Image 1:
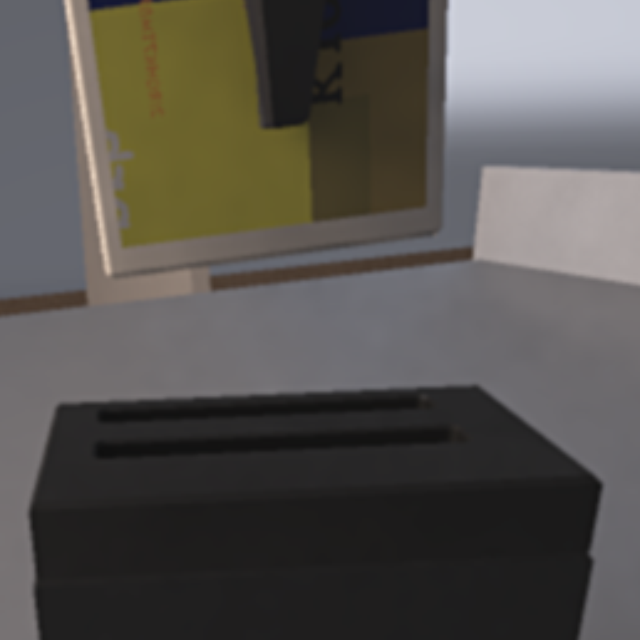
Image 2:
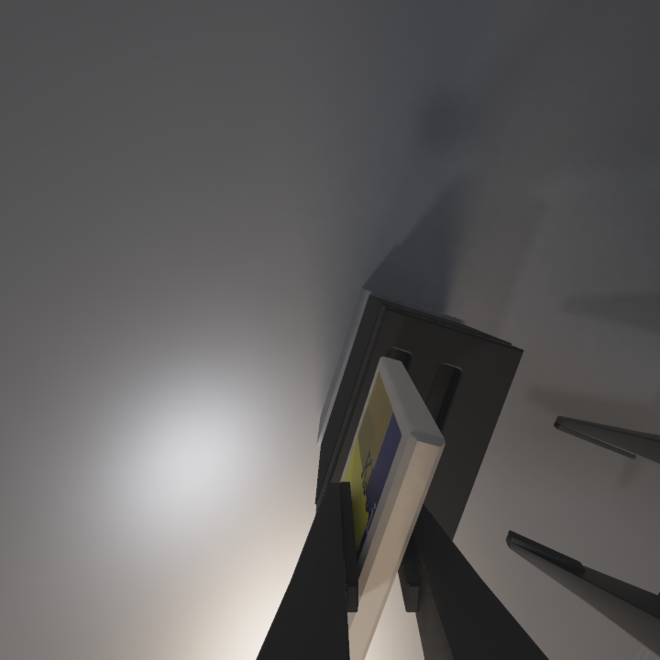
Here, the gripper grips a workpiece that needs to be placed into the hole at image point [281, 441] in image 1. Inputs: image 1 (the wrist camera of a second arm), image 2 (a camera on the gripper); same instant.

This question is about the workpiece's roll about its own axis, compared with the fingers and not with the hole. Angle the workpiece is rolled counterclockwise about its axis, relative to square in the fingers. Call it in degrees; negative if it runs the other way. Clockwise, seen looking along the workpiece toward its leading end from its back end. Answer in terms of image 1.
-16.0

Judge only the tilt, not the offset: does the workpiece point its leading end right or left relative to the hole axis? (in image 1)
right

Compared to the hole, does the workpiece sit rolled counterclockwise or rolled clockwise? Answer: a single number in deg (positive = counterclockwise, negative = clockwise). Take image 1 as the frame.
+1.3

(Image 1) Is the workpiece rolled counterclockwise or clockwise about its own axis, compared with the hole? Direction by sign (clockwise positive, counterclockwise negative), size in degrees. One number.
-1.3

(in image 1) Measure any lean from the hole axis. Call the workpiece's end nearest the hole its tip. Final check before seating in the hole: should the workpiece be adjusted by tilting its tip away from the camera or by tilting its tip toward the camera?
It should be adjusted by tilting its tip 3.4° toward the camera.

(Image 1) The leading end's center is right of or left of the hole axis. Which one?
left

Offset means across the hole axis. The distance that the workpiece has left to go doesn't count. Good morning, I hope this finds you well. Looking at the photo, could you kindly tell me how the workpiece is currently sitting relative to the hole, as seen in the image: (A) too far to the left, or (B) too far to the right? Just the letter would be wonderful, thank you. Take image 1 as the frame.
A

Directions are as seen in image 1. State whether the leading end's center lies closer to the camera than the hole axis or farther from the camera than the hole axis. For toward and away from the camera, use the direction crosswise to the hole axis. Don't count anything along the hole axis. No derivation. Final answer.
farther

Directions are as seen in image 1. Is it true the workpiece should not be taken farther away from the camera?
Yes
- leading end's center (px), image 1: (272, 255)
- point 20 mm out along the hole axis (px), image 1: (283, 312)
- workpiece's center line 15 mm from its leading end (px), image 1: (267, 160)
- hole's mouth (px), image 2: (423, 446)
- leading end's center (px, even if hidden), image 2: (360, 450)
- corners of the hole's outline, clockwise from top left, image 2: (441, 363), (463, 370), (407, 526), (385, 519)
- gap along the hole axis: 24.9 mm
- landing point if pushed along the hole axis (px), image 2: (356, 420)
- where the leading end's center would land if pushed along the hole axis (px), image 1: (270, 396)

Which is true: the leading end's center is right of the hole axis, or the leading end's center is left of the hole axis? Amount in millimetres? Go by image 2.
left, 18.9 mm

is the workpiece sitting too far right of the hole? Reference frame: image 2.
no

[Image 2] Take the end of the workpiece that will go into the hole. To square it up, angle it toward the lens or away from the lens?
Away from the lens
